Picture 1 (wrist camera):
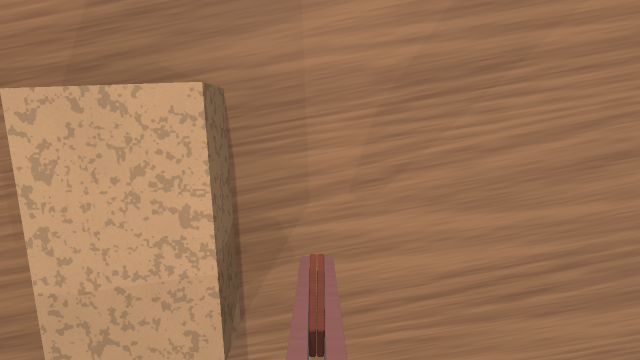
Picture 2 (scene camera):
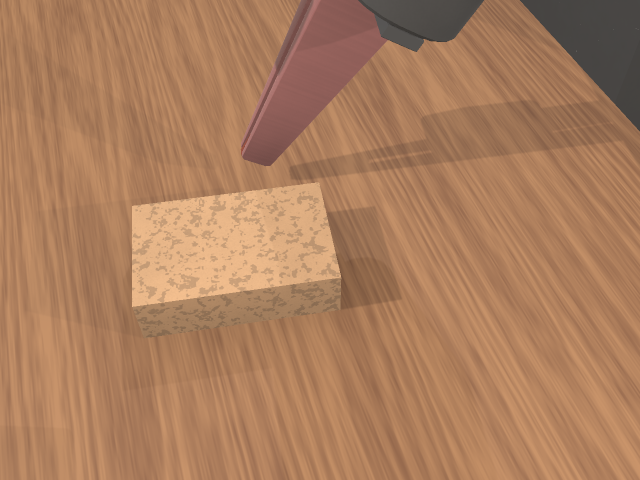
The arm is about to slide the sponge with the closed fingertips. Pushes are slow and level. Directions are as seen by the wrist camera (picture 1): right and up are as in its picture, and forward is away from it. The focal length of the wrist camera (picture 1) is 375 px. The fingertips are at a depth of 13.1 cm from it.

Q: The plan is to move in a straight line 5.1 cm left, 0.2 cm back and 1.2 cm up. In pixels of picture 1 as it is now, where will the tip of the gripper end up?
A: (168, 234)

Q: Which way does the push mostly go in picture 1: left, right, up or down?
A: left

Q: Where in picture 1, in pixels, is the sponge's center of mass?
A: (138, 223)

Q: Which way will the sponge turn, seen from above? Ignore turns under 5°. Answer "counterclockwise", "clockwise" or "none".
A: none
